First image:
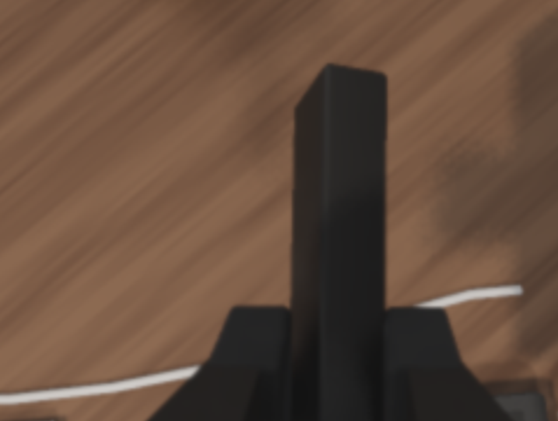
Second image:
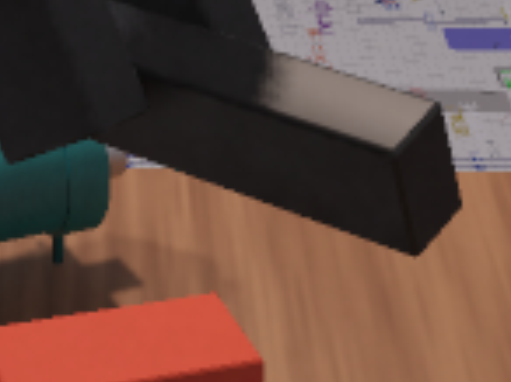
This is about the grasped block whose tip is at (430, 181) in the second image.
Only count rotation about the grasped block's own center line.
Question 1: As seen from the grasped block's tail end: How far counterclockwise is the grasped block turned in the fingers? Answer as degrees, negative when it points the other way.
-20
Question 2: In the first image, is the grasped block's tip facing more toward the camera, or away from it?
away
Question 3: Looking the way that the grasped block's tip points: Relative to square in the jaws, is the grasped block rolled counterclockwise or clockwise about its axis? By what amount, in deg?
clockwise, 20°
